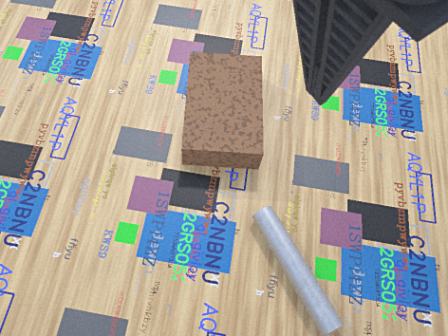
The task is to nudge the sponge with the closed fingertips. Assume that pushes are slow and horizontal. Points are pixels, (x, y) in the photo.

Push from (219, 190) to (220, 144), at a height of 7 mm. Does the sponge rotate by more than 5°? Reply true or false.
false

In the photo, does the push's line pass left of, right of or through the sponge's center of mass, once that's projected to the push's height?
Through it

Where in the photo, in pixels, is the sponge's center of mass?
(223, 108)

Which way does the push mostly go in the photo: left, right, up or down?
up
